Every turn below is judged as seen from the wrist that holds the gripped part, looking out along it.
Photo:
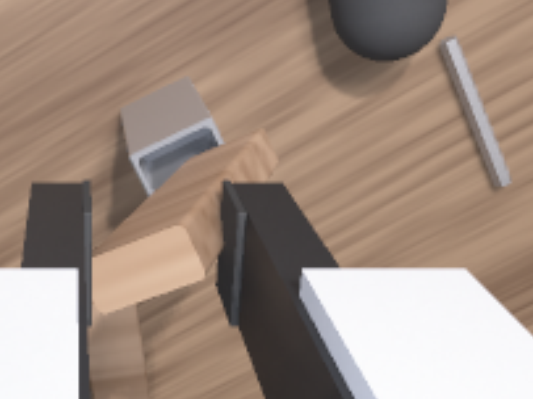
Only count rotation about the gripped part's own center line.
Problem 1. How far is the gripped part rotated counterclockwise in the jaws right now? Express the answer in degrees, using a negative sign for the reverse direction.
27.6
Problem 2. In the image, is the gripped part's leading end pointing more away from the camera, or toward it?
away
